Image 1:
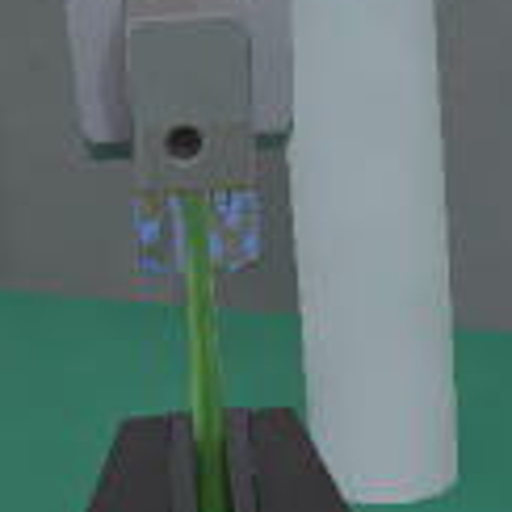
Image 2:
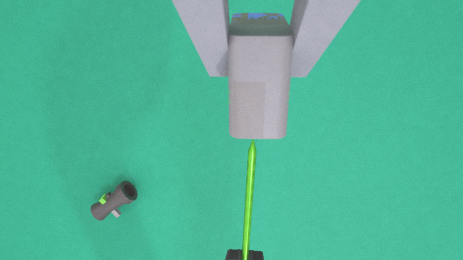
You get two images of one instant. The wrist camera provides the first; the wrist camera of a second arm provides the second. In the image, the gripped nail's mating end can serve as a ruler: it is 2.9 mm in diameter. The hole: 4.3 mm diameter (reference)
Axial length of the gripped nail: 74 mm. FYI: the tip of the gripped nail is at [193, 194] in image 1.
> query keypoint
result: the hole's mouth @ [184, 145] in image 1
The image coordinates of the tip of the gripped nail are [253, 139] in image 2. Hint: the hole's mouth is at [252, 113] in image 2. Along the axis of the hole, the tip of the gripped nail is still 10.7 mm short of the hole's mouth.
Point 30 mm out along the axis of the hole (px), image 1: [199, 230]
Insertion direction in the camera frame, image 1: [-0.10, -0.36, 0.93]
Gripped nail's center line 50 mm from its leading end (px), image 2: [245, 245]
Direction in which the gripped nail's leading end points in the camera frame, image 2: [0.03, -0.86, -0.50]
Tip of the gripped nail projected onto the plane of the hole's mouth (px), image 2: [253, 109]
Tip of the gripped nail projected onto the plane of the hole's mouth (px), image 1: [188, 166]

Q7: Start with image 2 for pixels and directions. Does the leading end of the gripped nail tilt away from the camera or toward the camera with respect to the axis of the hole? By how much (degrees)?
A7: Toward, 3°

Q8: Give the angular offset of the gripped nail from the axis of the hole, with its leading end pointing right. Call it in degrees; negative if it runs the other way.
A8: 2

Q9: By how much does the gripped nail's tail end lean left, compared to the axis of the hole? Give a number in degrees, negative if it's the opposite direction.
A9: 2

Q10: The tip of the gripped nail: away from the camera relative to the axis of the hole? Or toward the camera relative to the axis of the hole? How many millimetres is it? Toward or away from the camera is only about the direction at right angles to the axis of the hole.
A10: Away, 2.8 mm

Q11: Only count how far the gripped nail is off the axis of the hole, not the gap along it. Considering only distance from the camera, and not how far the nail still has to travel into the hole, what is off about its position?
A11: It is too far from the camera
